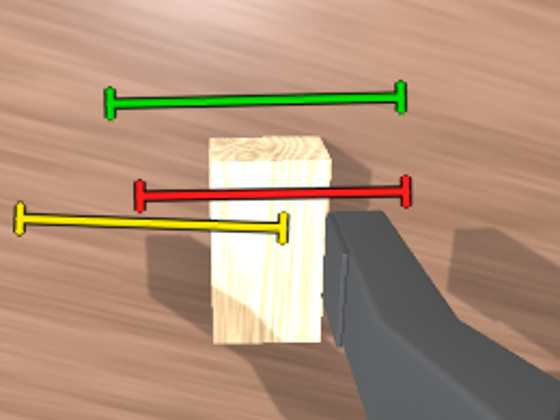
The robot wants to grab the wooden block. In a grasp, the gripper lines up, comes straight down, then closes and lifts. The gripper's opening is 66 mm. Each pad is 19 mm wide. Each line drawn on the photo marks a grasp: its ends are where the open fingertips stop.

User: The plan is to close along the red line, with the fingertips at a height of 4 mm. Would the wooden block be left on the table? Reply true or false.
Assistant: false
